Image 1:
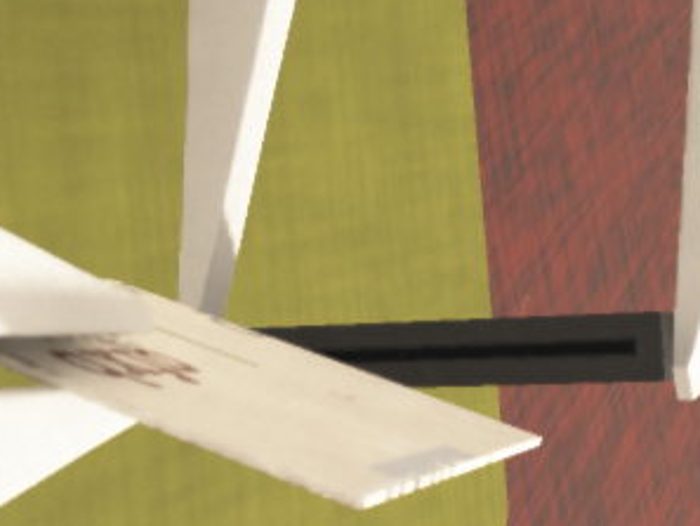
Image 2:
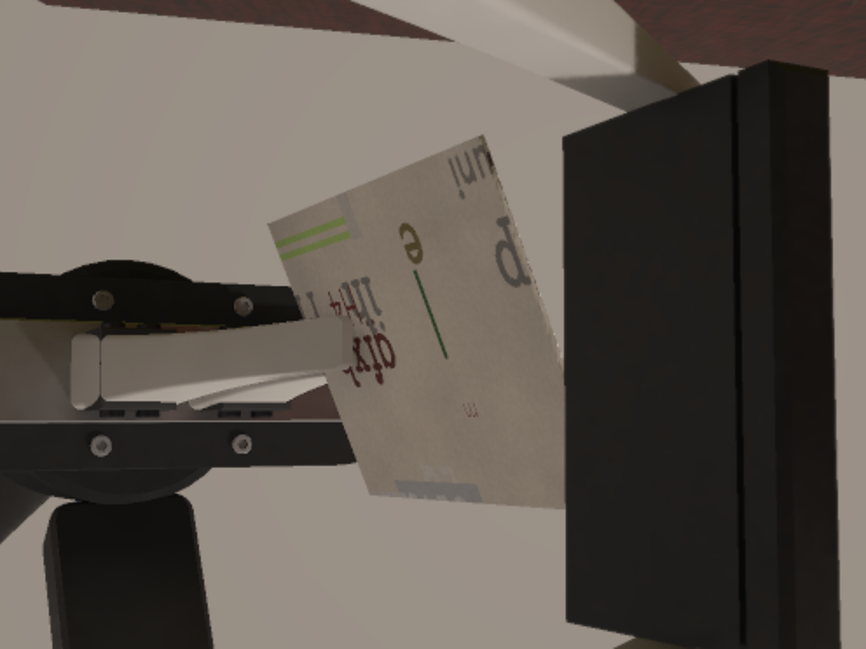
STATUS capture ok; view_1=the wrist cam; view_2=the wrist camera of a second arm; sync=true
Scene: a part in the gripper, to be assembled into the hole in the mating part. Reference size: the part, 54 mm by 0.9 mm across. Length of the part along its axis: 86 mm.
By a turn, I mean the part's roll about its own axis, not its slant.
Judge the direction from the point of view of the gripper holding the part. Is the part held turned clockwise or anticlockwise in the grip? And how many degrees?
Clockwise, 21.9 degrees
